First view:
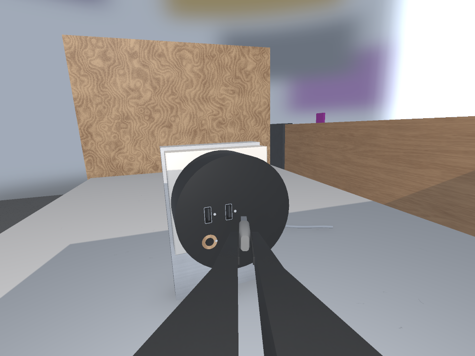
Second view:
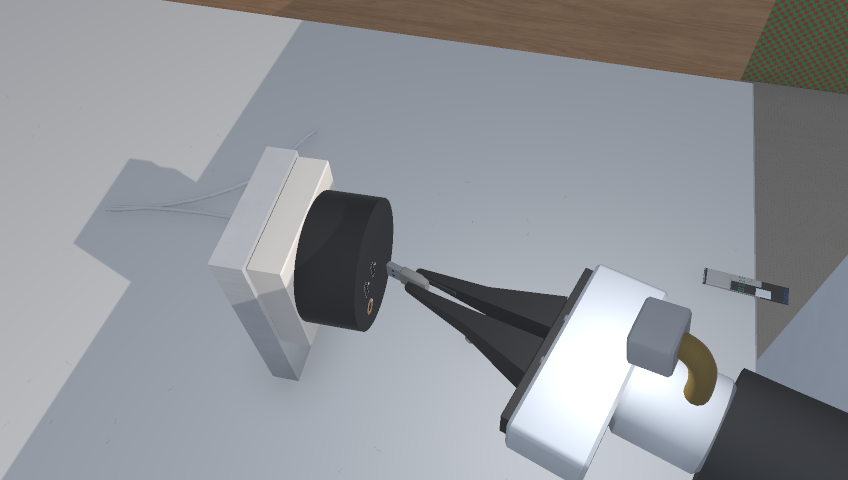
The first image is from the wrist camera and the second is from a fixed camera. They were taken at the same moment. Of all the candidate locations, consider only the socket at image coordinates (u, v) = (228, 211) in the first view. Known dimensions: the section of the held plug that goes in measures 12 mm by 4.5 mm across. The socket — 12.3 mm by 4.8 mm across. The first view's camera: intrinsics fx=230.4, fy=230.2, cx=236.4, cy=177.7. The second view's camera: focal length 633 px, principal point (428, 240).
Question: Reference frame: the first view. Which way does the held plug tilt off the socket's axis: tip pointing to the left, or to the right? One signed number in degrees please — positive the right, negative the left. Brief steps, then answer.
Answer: Tip at (243, 223)
30 mm back along its center line: (244, 241)
If it were straight, that would be at (260, 241)
The difference has a component of 14.7 px to the left
At about 1.46 px/mm, that's 14.7 / 1.46 = 10.1 mm
Its back end leans asin(10.1 / 30) = 20° that way, so its tip points to the right
Answer: 20
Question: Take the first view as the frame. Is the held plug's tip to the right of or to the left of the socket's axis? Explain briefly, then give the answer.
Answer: Tip at (243, 223), socket at (228, 211)
Gap along the axis ≈ 8.2 mm
Pushed straight in, it lands at (239, 219)
Its miss has a component of 11.1 px to the right
Scale that way ≈ 1.21 px/mm
Offset = 11.1 / 1.21 = 9.2 mm
Answer: right
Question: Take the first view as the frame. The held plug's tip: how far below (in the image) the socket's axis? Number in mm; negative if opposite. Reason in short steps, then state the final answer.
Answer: Tip at (243, 223), socket at (228, 211)
Gap along the axis ≈ 8.2 mm
Pushed straight in, it lands at (239, 219)
Its miss has a component of 9.3 px toward the bottom of the picture
Scale that way ≈ 1.2 px/mm
Offset = 9.3 / 1.2 = 7.8 mm
Answer: 7.8
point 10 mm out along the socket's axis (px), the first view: (232, 216)
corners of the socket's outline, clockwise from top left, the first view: (225, 204), (231, 203), (231, 218), (226, 219)
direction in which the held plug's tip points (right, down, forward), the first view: [0.00, -0.19, 0.98]
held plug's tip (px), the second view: (388, 267)
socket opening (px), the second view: (372, 270)
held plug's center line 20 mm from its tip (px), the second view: (412, 279)
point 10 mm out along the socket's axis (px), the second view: (386, 272)
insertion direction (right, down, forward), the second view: [-0.98, -0.15, 0.16]
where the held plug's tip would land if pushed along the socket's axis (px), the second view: (377, 265)
